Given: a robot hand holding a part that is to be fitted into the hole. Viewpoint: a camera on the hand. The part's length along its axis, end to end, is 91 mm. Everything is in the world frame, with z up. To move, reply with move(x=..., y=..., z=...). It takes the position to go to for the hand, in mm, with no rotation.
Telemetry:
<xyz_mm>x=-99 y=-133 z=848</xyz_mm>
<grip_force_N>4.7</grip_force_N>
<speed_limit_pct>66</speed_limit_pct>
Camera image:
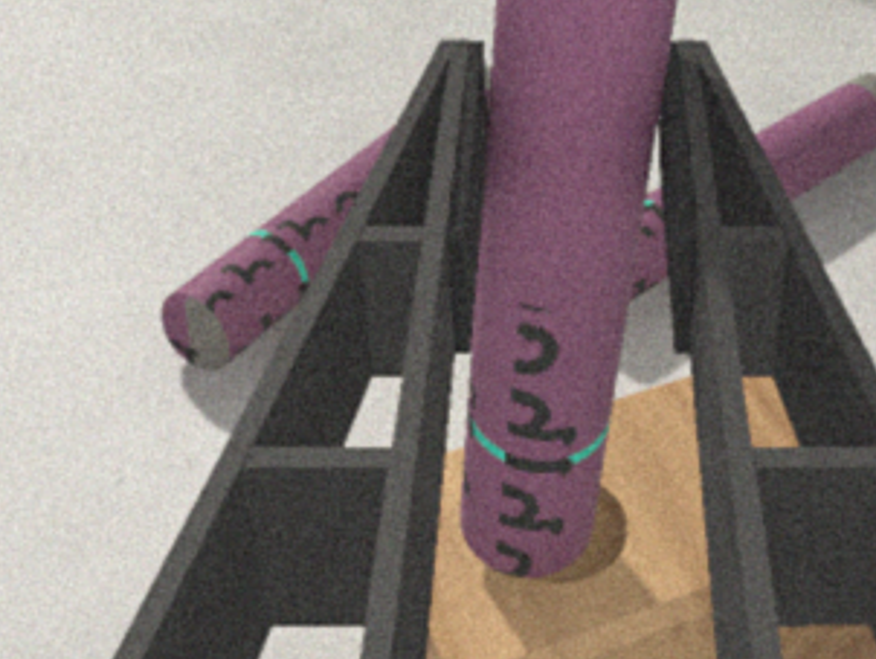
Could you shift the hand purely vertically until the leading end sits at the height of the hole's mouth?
move(x=-99, y=-133, z=846)
